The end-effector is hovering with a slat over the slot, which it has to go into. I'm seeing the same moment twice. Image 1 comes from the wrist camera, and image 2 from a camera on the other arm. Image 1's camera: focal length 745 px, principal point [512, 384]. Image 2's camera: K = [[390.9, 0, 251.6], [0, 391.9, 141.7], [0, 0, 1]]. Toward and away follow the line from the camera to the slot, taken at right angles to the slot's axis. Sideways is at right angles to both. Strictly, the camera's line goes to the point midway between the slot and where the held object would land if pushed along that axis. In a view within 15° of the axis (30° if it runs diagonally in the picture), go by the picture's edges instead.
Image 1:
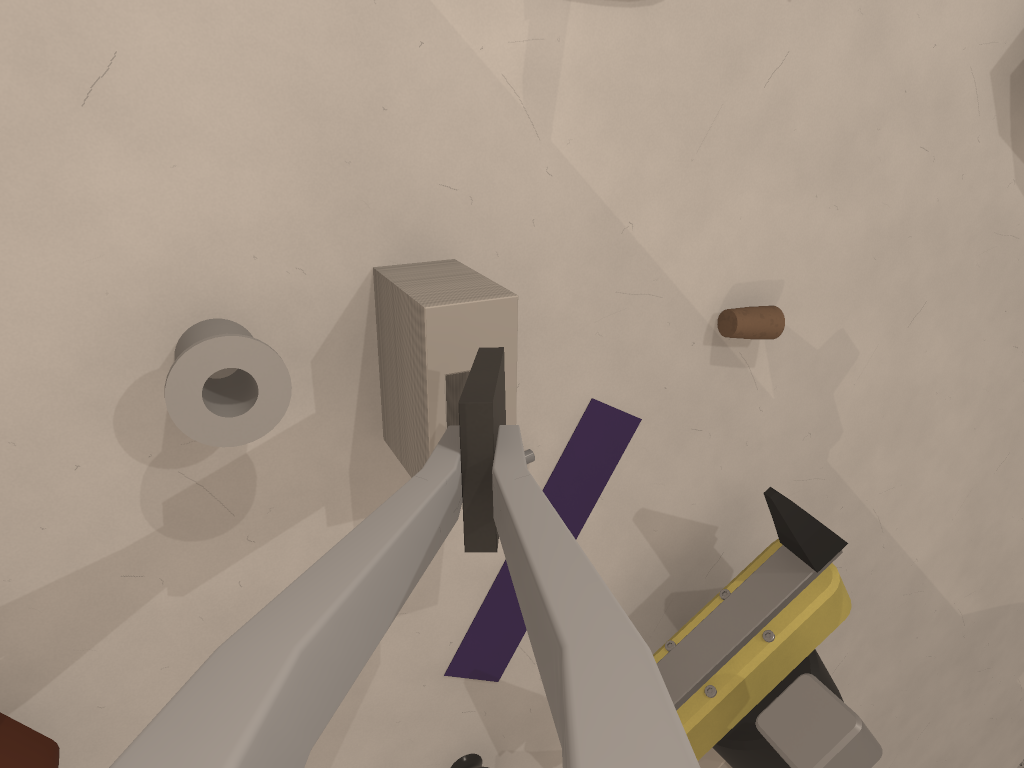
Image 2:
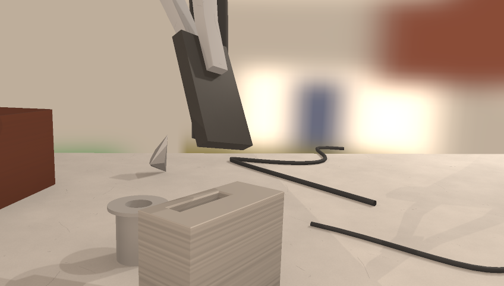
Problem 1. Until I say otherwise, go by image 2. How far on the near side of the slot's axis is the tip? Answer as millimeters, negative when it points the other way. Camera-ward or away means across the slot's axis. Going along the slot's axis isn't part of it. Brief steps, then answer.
Image 2: tip at [226, 146], slot at [201, 200]
Image 1: tip at [493, 404], slot at [459, 424]
Let g be the gap along the axis, d the offset away from image 2's camera, and s the offset to the right in image 2
s ≈ 10.8 mm
In image 2 it looks 24.3 mm out along the axis: 0.96 g + 0.3 d - 0.01 s = 24.3
In image 1 it looks 2.6 mm out along the axis: 0.56 g - 0.83 d - 0.05 s = 2.6
Solving: g = 22.0 mm, d = 11.0 mm
=> -11.0
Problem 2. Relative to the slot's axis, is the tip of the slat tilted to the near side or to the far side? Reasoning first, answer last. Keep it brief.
If it were straight, the slat would be seen about 81° from end-on
It's seen about 106° from end-on
Its back end leans 106 - 81 = 25° to the far side, so its tip points to the near side
=> Near side
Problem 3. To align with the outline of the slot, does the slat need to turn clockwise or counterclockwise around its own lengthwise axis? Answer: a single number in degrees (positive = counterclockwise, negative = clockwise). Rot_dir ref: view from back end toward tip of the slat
0
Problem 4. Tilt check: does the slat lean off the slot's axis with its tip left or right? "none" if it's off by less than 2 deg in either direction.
Right
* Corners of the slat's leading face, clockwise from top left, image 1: [479, 347], [504, 347], [507, 460], [482, 460]
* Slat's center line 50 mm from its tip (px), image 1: [480, 470]
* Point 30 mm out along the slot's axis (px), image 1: [502, 469]
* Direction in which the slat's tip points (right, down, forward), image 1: [0.03, -0.24, 0.97]
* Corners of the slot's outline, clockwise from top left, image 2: [167, 207], [219, 191], [231, 194], [180, 211]
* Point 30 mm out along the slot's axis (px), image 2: [202, 131]
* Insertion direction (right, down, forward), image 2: [-0.03, 0.99, 0.15]
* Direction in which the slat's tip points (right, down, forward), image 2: [0.25, 0.93, -0.27]
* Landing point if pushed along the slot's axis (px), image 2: [225, 193]
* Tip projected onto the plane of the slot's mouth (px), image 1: [461, 376]
